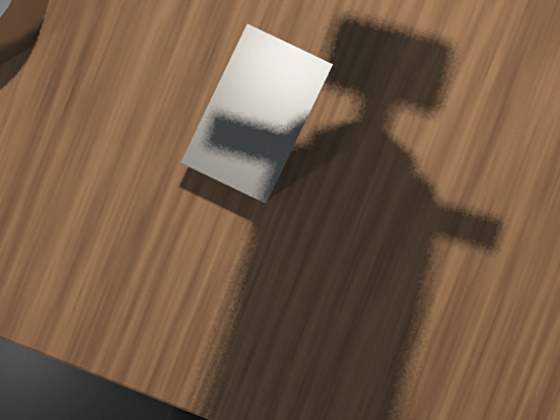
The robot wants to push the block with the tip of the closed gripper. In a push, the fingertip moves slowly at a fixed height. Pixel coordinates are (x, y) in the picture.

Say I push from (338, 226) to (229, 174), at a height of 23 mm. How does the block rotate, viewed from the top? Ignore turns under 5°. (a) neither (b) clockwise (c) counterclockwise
b

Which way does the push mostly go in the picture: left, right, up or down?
left
